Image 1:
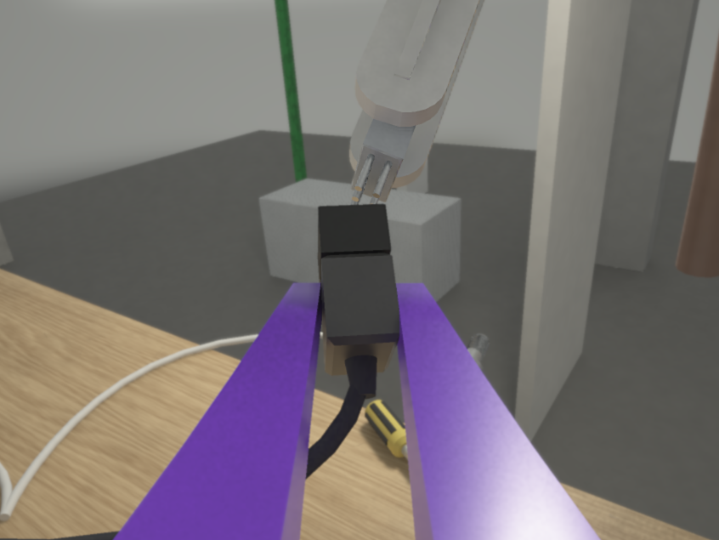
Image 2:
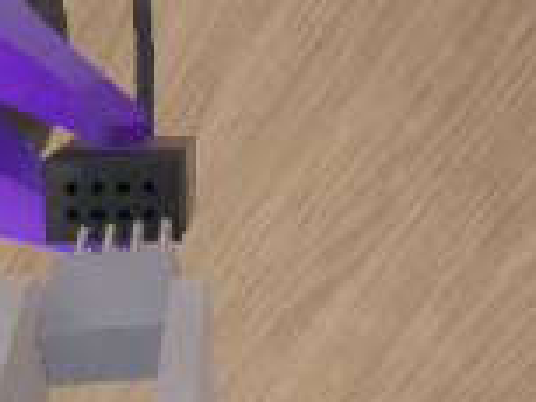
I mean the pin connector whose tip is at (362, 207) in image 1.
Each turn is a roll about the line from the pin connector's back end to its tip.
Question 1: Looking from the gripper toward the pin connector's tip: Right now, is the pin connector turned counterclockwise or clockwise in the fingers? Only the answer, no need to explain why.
Counterclockwise

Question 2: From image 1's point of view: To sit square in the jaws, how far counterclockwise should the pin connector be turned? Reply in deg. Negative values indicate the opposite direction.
6
